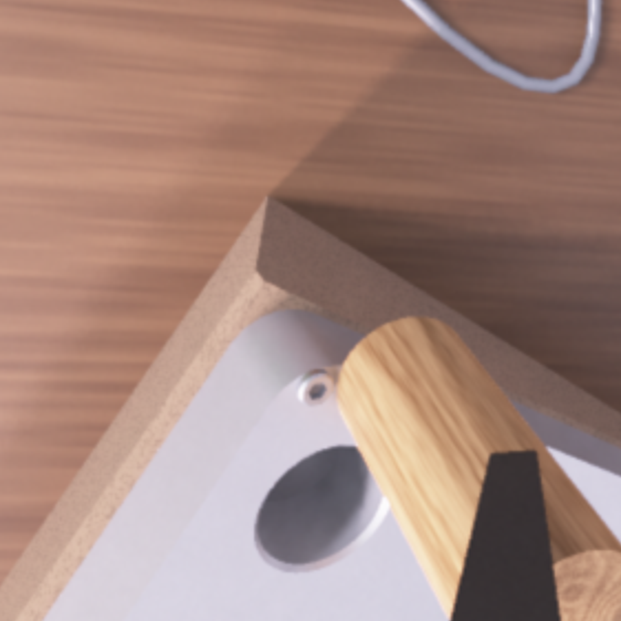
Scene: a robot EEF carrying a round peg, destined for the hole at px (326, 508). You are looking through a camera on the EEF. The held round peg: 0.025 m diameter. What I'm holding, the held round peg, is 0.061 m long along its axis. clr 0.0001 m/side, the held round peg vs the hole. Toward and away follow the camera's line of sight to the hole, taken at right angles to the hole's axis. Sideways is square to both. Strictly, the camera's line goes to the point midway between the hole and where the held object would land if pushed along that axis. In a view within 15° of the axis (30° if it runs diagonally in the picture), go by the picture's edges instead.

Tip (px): [402, 377]
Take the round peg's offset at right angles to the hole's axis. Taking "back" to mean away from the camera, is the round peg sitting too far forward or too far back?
too far forward
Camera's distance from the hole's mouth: 20.2 cm
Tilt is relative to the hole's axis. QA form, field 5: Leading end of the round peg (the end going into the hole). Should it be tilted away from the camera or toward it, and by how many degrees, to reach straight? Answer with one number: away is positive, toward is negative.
-3°
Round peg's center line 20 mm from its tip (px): [445, 443]
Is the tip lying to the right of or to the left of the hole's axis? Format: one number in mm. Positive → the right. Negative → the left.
+24
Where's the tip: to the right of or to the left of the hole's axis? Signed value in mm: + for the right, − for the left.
+24
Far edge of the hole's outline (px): [355, 545]
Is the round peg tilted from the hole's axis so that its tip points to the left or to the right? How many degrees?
5° right
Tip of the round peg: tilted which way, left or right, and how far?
5° to the right
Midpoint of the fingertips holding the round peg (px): [523, 540]
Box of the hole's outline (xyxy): [259, 448, 388, 567]
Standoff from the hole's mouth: 1 mm
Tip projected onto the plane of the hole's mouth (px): [399, 373]
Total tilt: 6°
